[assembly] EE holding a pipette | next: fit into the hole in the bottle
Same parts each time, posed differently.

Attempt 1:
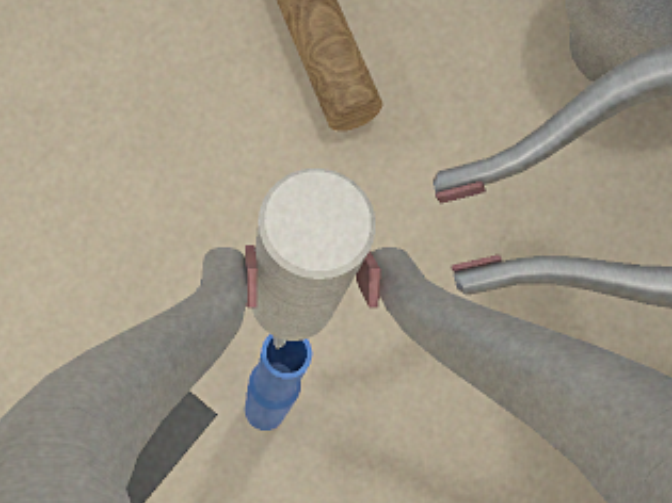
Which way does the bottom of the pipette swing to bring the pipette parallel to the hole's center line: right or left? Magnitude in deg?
0°

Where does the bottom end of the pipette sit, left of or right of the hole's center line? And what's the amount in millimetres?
left, 2.6 mm

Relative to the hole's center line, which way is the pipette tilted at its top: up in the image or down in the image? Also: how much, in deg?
0°

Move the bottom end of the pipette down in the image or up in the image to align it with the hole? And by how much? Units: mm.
down, 1.9 mm

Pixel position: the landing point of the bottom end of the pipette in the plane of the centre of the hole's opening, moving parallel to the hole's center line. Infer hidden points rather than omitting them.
(277, 346)

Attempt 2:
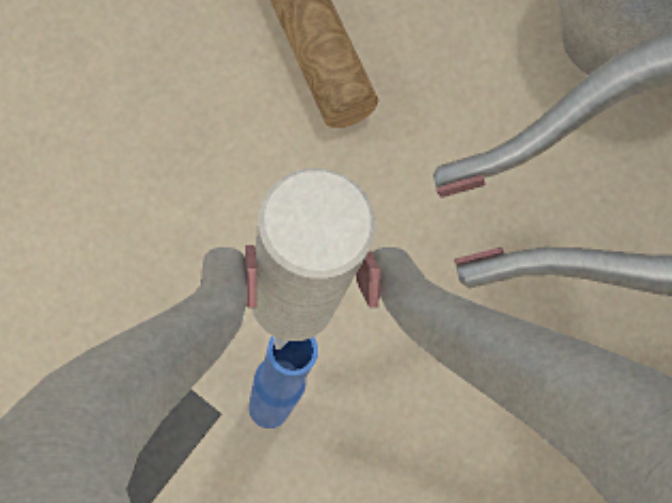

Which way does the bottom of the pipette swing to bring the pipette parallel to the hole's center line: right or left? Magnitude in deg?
0°

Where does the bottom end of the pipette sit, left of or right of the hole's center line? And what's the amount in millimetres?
left, 4.3 mm

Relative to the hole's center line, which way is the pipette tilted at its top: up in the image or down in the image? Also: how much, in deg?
0°

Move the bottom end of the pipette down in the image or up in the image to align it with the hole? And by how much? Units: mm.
down, 0.7 mm

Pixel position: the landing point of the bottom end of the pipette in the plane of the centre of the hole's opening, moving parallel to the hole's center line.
(277, 347)

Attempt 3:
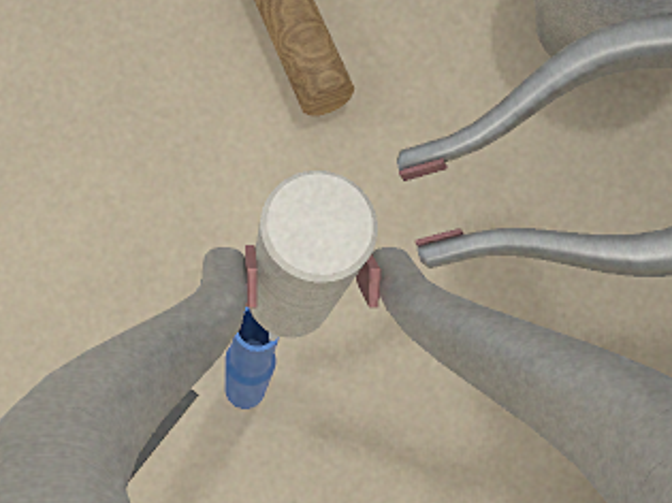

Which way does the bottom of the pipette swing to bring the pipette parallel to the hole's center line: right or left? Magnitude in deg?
right, 1°

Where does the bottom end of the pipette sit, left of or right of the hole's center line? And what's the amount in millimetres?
right, 4.0 mm

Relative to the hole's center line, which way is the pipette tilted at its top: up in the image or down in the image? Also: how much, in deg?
down, 1°

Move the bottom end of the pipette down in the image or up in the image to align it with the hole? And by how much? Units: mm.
up, 5.0 mm

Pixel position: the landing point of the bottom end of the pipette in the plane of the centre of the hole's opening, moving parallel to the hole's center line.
(270, 343)

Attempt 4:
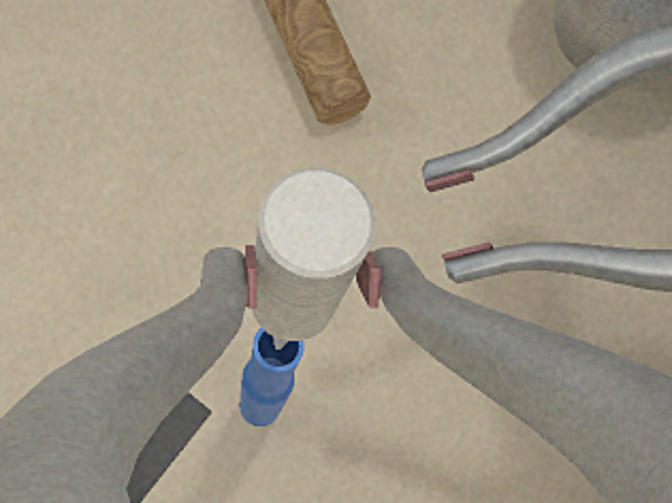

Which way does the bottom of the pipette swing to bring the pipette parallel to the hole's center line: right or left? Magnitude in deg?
0°

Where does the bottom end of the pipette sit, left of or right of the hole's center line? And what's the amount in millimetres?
0.0 mm

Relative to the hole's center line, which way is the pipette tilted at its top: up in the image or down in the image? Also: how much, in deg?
0°

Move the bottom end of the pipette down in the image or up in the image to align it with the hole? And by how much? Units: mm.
0.0 mm

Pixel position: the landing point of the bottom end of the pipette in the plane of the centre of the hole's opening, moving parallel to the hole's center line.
(278, 345)
